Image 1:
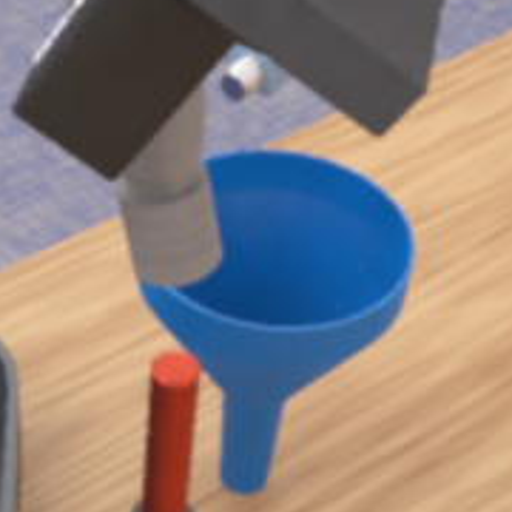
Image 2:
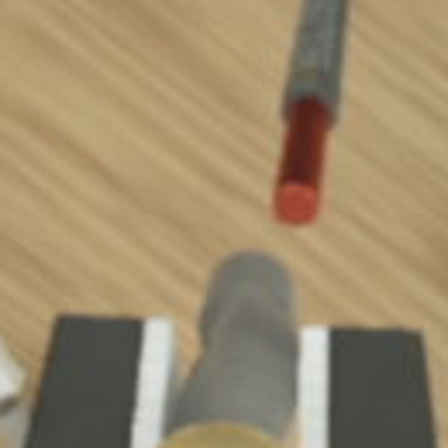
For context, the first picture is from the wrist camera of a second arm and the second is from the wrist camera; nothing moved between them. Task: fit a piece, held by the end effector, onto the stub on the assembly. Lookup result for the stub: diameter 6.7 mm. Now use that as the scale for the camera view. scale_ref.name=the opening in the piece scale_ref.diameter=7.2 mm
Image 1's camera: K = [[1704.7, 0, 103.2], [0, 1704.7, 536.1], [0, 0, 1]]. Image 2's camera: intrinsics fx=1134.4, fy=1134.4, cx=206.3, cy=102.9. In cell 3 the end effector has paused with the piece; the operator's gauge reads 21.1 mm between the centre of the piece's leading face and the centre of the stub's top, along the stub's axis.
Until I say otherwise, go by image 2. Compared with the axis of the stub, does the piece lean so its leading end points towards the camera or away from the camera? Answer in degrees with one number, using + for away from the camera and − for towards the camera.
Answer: 14
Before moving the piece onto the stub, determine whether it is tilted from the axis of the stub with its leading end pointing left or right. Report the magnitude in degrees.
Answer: 2 deg left
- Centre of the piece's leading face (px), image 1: [177, 261]
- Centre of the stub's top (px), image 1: [175, 366]
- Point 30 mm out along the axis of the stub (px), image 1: [191, 183]
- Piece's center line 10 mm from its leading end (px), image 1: [163, 190]
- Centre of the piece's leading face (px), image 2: [250, 292]
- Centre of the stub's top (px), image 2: [295, 208]
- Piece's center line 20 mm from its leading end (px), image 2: [241, 361]
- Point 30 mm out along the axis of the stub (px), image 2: [275, 342]
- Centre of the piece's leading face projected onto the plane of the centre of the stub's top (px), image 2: [267, 204]
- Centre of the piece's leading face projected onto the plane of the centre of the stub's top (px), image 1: [167, 385]
